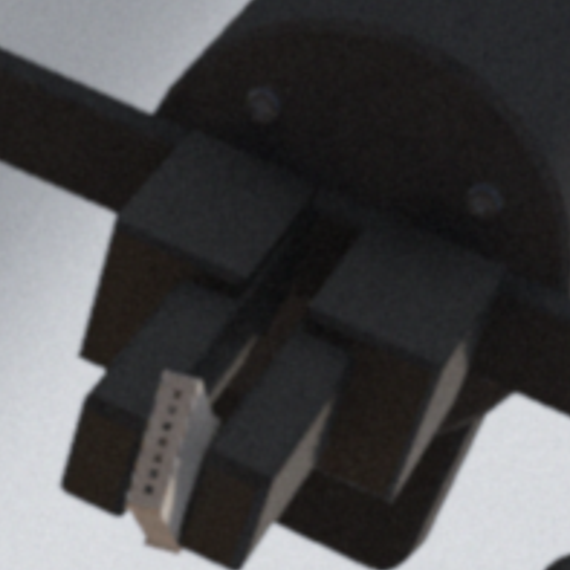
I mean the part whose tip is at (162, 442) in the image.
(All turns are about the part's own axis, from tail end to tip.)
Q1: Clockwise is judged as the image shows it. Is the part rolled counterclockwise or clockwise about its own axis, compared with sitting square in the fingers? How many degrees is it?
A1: counterclockwise, 10°
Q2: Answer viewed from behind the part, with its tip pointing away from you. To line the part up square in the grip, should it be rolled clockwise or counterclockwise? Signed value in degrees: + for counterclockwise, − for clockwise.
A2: 10
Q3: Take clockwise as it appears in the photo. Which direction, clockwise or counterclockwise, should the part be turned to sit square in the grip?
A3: clockwise
